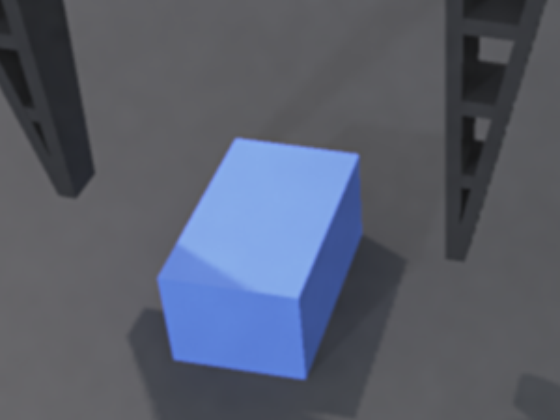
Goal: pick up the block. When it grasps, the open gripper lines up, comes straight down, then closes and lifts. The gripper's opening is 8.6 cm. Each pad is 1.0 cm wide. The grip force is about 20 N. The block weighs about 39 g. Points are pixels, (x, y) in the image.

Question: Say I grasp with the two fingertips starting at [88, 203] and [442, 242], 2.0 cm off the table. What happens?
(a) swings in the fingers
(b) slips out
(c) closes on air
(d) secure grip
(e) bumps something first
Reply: d
